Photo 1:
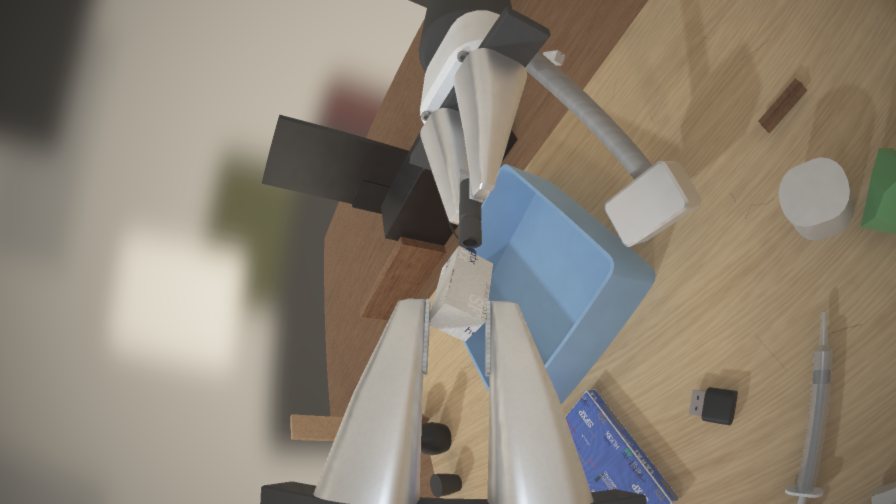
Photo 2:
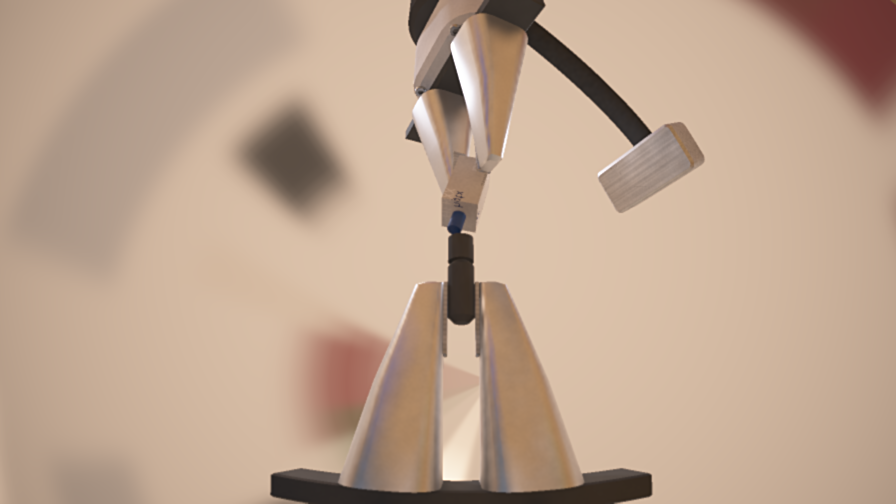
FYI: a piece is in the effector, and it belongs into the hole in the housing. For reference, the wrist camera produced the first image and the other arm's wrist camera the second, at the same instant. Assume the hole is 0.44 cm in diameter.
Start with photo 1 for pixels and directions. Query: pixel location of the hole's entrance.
(470, 242)
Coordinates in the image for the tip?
(469, 252)
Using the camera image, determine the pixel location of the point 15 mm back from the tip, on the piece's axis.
(462, 287)
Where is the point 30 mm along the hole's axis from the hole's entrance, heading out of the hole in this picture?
(469, 339)
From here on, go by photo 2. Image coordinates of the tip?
(454, 230)
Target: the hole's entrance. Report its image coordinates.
(460, 238)
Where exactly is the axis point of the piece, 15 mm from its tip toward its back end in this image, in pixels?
(465, 196)
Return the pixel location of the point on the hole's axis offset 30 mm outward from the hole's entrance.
(459, 154)
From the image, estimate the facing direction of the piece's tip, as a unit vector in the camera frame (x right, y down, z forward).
[-0.23, 0.71, -0.66]
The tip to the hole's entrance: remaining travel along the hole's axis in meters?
0.0022 m
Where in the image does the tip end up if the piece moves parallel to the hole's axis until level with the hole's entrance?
(454, 237)
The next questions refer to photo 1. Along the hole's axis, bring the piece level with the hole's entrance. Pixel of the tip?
(470, 246)
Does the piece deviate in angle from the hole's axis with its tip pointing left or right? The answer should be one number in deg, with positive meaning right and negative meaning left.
7
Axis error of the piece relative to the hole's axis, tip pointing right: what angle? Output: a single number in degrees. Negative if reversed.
7
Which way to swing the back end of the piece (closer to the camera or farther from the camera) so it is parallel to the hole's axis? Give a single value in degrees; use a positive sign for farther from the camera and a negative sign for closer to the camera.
20
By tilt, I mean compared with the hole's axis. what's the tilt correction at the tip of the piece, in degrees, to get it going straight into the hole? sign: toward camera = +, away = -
+20°
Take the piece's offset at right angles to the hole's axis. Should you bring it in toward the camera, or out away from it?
In toward the camera
